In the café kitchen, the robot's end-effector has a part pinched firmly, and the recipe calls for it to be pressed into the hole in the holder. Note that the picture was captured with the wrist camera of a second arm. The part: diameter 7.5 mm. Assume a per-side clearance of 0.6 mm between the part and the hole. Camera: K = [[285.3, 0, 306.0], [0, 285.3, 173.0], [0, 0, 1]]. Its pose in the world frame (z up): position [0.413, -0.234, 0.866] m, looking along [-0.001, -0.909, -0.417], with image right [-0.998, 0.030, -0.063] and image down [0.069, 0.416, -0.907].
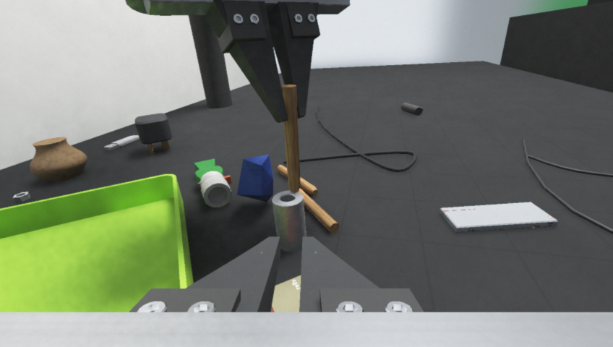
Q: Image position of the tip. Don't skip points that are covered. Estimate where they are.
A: (294, 190)
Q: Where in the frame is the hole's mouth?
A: (287, 197)
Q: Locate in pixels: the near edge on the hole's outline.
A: (287, 201)
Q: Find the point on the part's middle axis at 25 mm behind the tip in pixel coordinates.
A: (292, 152)
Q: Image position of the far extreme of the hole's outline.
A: (287, 194)
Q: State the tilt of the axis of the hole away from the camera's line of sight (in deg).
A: 61
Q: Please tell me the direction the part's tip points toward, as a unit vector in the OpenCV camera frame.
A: [0.03, 0.89, 0.45]
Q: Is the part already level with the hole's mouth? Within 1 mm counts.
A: Yes
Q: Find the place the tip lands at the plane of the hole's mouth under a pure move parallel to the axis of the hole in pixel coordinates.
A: (294, 191)
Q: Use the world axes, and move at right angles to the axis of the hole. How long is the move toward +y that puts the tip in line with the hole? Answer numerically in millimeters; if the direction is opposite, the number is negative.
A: 7.3
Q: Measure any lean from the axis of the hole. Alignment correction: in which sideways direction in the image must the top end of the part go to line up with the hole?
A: Left
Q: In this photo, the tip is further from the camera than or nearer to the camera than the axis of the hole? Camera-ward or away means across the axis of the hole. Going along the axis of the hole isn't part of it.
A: Further
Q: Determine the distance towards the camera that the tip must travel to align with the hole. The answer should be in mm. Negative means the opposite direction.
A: 7.0
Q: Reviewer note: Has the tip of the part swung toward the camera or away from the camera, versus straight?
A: The tip has swung 2° away from the camera.
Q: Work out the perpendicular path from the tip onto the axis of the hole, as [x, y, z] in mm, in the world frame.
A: [4.1, 7.3, 0.0]
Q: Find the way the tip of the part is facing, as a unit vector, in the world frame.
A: [0.03, -0.04, -1.00]
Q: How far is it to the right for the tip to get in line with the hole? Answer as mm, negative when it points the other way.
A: -4.5
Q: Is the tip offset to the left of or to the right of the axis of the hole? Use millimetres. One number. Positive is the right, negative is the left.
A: 4.5
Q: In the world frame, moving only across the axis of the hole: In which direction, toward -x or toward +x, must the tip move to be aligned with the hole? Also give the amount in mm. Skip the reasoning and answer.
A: 4.1 mm +x
